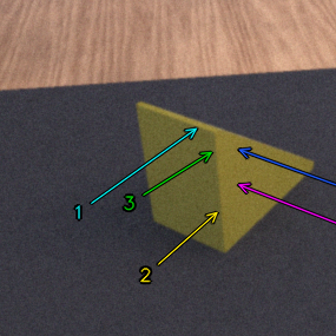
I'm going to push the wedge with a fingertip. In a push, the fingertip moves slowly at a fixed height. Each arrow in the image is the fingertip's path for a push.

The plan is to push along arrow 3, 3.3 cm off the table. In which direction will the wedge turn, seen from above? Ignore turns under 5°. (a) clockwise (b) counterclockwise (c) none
b
